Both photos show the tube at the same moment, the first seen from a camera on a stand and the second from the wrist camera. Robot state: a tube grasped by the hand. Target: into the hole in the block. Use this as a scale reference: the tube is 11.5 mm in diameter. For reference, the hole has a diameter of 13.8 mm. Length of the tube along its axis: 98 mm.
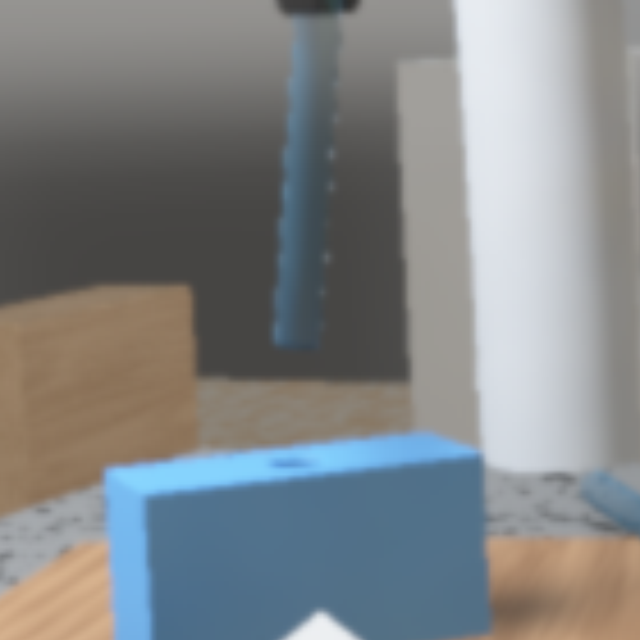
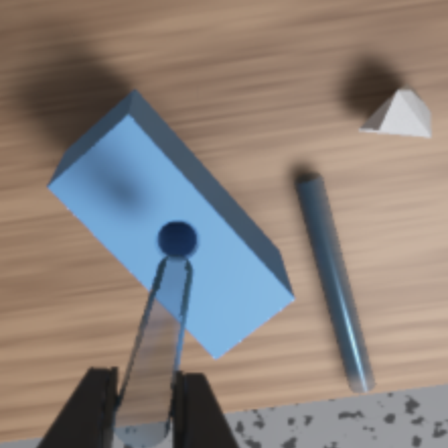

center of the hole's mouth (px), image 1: (298, 461)
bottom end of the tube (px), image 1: (296, 346)
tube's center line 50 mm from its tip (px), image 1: (309, 148)
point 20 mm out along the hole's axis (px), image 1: (294, 383)
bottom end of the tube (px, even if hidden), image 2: (175, 271)
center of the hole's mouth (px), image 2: (176, 240)
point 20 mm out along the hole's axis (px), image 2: (176, 262)
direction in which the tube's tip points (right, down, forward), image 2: [0.05, -0.27, 0.96]
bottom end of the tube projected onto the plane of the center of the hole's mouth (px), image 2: (175, 237)
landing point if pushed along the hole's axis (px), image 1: (302, 461)
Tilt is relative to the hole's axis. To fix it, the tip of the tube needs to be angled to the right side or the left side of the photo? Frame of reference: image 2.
It needs to be angled to the left side.
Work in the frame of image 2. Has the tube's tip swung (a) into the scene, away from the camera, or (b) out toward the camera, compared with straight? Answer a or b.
a
